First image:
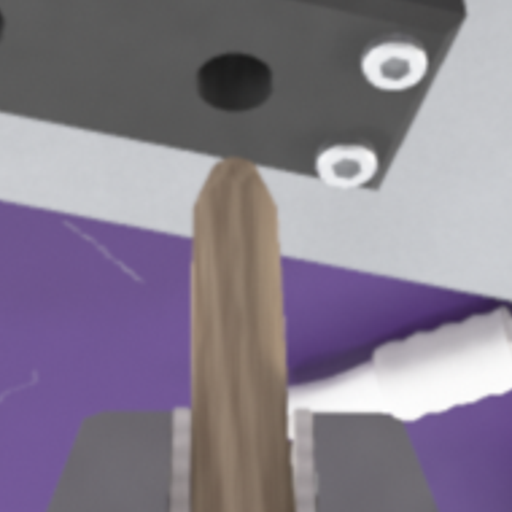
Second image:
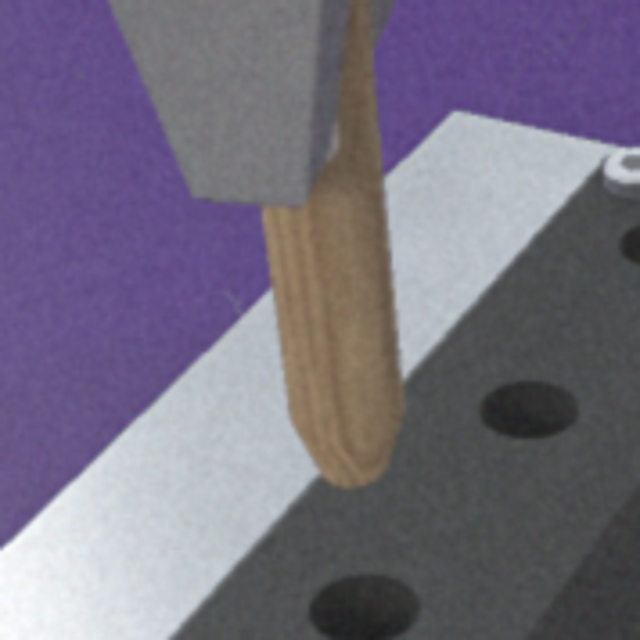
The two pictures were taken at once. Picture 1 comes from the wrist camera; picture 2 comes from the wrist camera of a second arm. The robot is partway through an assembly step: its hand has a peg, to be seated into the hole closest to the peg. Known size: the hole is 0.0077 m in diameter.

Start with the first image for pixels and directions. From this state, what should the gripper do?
It's lined up and straight, so slide it straight in.

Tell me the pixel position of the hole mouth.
(234, 82)

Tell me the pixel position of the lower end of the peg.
(234, 174)

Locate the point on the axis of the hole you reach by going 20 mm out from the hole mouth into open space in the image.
(233, 241)

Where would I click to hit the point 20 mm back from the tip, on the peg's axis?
(238, 362)

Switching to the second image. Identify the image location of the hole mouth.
(364, 609)

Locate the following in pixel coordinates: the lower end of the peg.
(353, 466)

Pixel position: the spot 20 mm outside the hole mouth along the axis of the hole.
(345, 365)

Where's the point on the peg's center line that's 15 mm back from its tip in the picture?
(331, 270)

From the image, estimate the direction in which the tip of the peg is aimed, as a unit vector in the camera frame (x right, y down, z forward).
[0.04, 0.73, 0.69]

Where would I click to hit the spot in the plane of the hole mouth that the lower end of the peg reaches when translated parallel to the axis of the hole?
(364, 608)

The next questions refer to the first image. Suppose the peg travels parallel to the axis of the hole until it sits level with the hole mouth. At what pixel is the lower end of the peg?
(234, 82)
